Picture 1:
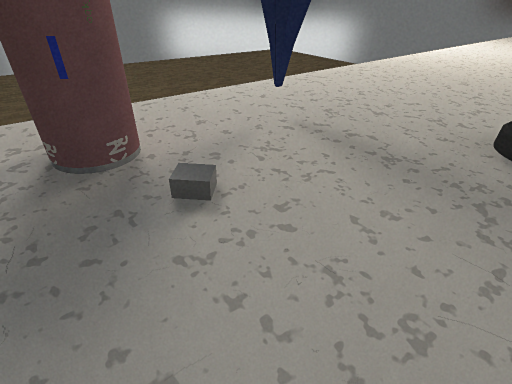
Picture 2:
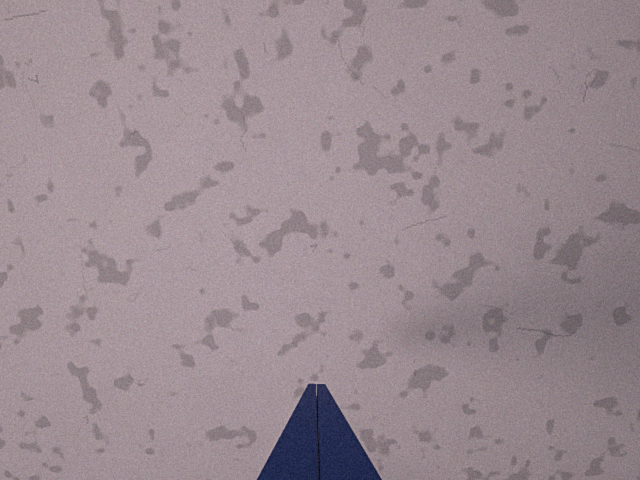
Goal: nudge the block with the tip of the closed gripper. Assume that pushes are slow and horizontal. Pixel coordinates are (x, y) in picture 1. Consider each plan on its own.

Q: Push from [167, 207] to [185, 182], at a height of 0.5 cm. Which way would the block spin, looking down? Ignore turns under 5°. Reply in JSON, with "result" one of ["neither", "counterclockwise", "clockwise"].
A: {"result": "clockwise"}

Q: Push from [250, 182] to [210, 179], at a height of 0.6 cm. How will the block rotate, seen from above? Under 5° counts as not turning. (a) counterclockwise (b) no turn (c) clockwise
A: a

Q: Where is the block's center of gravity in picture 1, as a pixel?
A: [194, 181]
